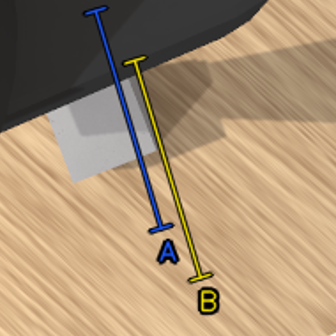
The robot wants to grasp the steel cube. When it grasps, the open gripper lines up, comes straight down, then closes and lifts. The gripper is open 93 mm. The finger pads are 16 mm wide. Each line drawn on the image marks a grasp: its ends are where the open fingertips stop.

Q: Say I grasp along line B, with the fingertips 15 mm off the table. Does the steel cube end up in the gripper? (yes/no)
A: no
